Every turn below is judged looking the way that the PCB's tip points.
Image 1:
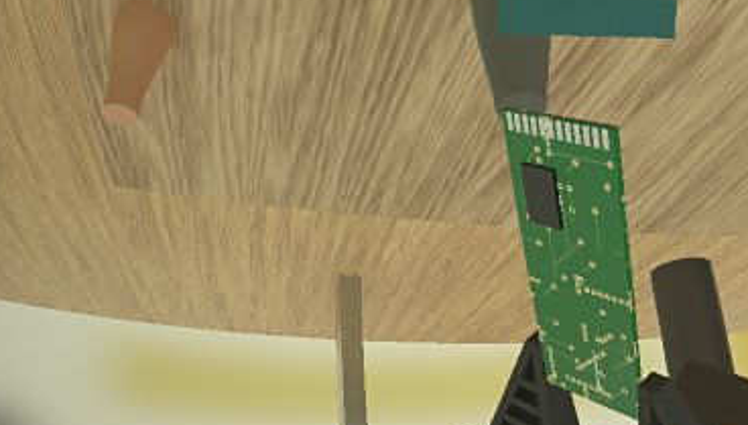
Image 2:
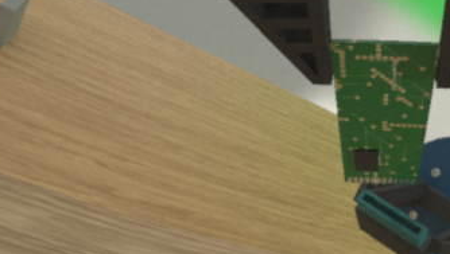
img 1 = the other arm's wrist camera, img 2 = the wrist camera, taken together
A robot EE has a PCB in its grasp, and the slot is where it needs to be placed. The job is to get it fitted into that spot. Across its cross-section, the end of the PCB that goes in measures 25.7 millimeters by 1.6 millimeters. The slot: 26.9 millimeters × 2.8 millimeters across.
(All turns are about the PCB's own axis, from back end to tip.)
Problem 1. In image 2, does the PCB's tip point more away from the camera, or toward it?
away
